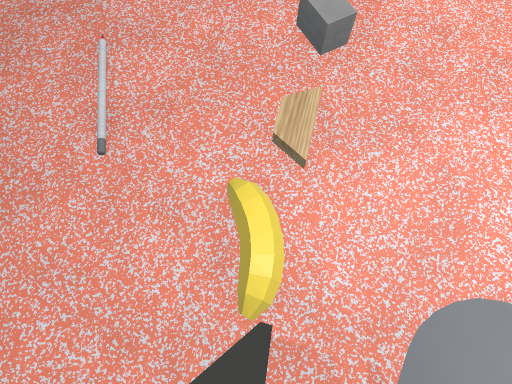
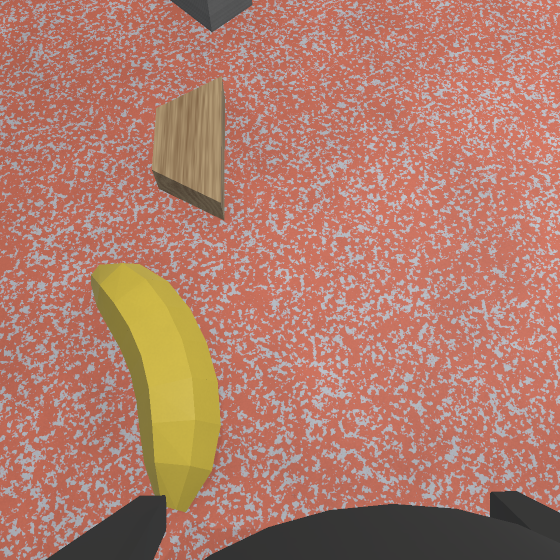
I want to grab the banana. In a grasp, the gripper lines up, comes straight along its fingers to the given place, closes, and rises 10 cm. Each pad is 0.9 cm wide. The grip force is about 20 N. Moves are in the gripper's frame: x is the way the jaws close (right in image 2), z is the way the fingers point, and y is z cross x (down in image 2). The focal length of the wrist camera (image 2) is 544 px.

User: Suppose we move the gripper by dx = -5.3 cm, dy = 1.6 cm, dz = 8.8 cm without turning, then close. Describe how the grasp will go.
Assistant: It's held firmly, and lifts cleanly.

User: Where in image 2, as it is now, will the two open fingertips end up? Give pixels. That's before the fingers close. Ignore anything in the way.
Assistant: [80, 457] and [273, 455]

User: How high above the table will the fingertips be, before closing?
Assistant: 0.6 cm

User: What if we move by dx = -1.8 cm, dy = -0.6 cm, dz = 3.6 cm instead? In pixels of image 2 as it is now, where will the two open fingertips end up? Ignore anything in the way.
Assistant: [134, 440] and [386, 437]

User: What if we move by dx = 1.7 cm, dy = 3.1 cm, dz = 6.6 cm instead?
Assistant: [253, 517] and [467, 514]

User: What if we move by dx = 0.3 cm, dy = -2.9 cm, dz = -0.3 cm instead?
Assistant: [174, 390] and [507, 386]

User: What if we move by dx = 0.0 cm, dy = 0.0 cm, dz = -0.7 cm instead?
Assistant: [160, 524] and [501, 520]

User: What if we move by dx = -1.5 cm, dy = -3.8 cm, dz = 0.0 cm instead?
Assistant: [101, 352] and [425, 347]

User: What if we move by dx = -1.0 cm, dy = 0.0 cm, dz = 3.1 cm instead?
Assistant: [154, 465] and [414, 462]
